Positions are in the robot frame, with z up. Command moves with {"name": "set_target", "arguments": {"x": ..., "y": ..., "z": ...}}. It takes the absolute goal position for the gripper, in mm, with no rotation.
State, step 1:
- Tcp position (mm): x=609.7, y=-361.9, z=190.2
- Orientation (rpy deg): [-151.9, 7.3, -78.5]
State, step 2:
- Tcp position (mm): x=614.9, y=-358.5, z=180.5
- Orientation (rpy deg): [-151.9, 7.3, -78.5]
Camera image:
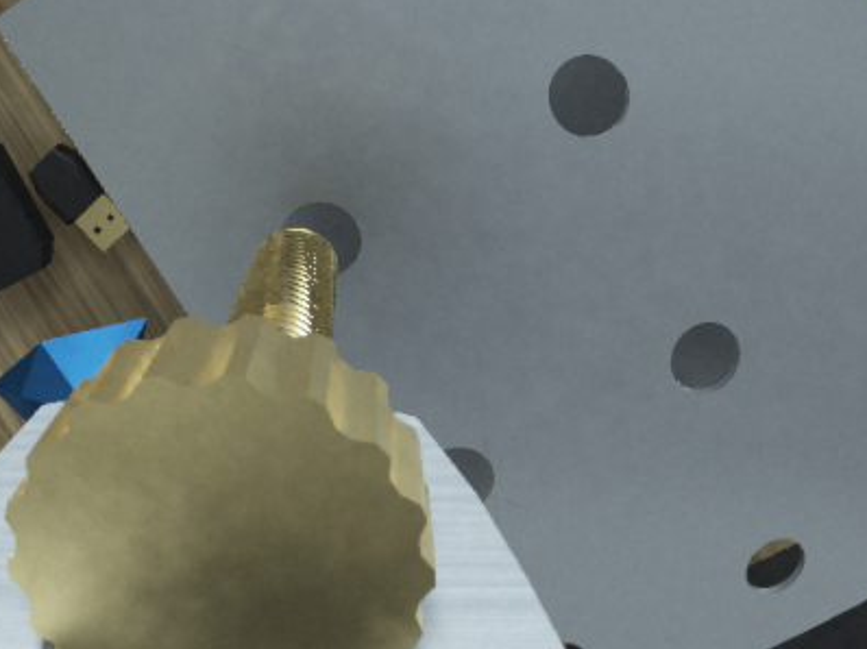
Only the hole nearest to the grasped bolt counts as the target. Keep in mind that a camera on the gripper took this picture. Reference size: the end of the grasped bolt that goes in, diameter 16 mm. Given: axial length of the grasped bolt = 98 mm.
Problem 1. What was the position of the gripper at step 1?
x=609.7, y=-361.9, z=190.2
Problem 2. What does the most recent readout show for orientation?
[-151.9, 7.3, -78.5]
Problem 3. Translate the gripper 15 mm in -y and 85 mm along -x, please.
{"name": "set_target", "arguments": {"x": 529.9, "y": -373.5, "z": 180.5}}
